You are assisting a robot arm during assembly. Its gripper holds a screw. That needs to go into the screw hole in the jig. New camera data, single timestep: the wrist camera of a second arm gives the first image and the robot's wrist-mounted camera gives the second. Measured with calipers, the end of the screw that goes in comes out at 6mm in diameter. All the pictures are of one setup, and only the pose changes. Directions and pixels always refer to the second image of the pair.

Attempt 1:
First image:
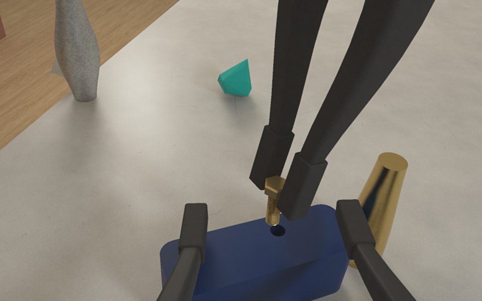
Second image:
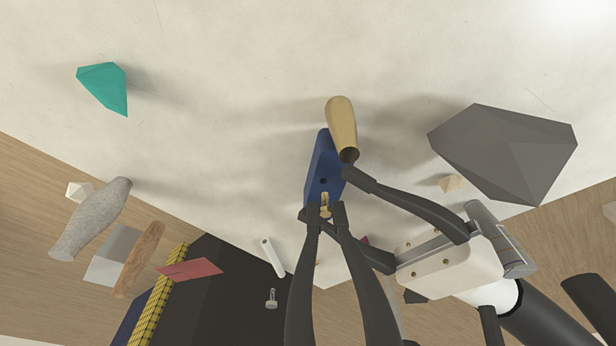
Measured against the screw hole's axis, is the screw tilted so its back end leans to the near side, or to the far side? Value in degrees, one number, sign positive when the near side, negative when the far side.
0
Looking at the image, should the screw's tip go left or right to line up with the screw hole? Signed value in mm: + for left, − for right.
1
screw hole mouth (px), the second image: [323, 181]

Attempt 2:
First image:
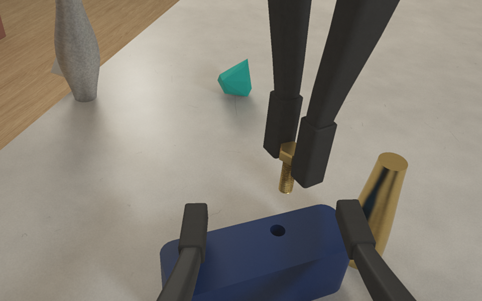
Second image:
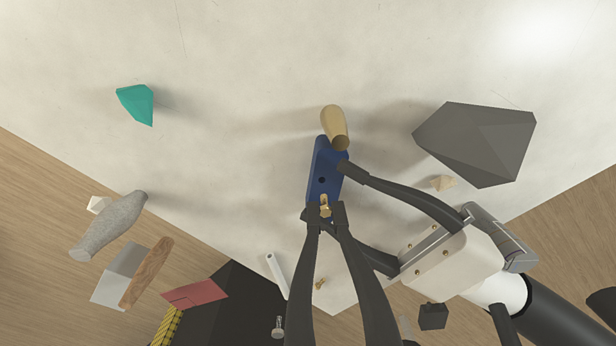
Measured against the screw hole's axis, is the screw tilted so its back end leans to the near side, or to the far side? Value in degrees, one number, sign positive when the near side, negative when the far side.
0
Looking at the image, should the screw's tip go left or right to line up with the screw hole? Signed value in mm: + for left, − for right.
0
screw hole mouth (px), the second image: [321, 180]

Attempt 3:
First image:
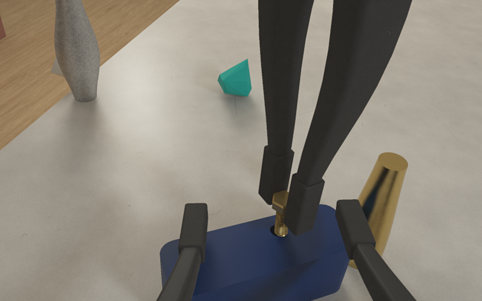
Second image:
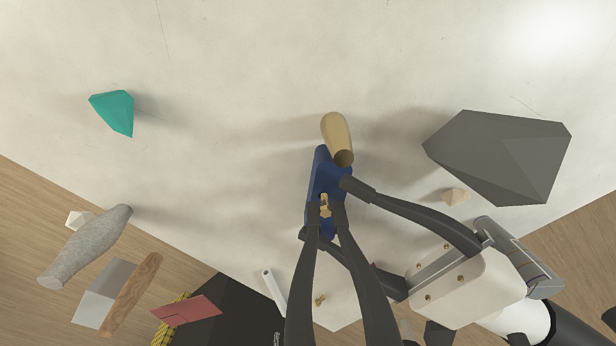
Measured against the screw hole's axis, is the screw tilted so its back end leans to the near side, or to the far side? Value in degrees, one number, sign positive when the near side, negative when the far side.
-4
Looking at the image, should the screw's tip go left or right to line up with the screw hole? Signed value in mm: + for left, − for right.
2
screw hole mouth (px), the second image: [322, 195]

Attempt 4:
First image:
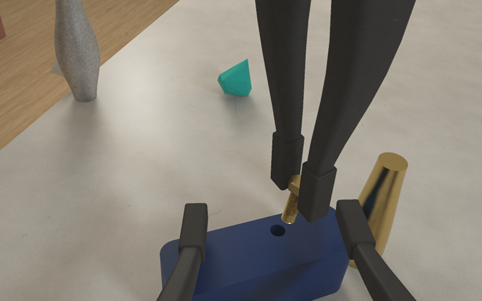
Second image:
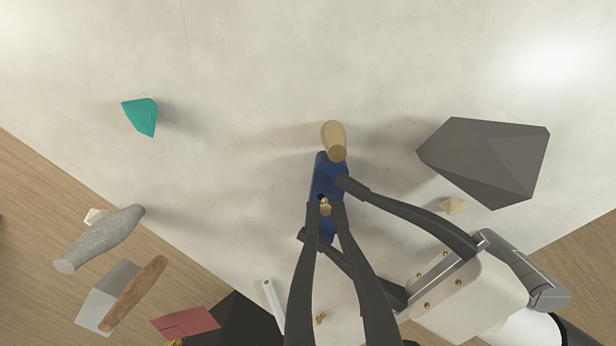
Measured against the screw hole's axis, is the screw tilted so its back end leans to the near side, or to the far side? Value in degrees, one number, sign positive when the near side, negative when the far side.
10
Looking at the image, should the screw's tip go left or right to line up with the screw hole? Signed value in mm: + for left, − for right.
3
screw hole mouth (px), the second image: [320, 196]
